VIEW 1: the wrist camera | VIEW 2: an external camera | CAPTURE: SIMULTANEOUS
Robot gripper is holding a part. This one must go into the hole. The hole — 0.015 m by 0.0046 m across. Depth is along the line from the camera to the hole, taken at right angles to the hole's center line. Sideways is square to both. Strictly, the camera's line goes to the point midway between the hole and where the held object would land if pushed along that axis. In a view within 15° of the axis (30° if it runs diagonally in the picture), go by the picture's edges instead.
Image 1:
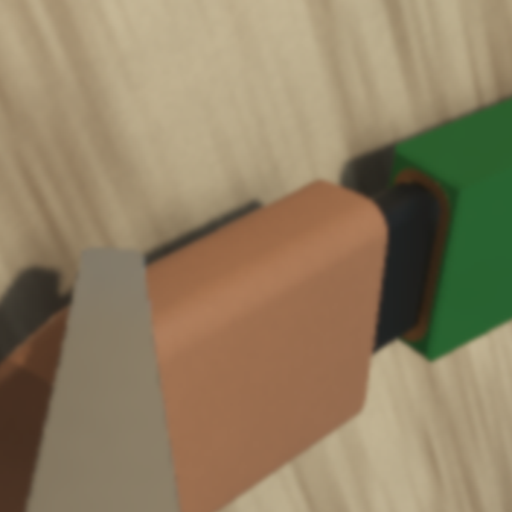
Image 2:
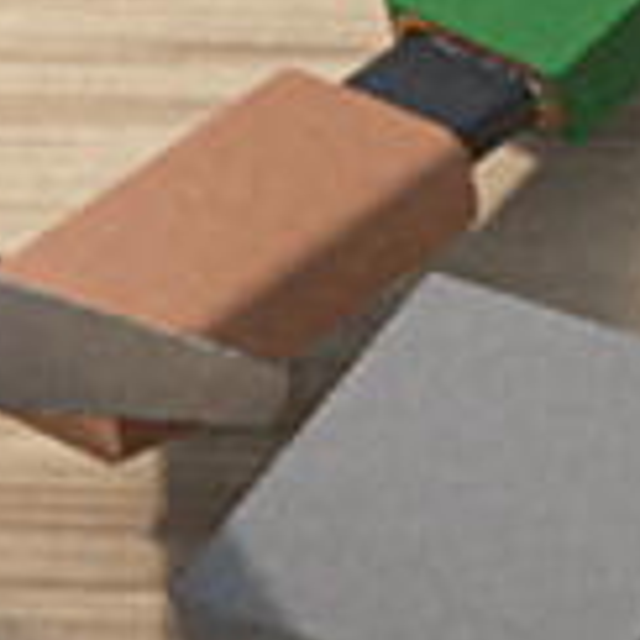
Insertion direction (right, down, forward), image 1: [0.76, -0.23, 0.60]
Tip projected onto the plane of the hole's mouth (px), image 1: (409, 255)
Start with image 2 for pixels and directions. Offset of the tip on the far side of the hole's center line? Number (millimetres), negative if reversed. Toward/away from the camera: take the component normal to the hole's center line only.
0
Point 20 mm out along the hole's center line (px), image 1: (251, 330)
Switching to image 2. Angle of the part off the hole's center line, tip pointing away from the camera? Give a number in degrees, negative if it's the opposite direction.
+4
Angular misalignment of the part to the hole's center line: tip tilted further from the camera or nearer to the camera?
Further
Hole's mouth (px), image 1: (410, 256)
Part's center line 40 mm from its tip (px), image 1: (99, 441)
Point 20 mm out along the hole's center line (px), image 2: (308, 225)
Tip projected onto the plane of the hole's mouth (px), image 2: (477, 72)
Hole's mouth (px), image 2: (476, 71)
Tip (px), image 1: (405, 256)
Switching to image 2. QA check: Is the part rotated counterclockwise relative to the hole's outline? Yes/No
Yes
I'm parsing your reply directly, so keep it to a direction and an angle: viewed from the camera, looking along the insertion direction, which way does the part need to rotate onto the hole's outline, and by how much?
clockwise 4°
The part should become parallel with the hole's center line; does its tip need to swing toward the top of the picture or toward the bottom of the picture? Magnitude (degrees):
Up, 6°
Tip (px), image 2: (473, 76)
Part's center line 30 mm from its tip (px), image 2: (199, 271)
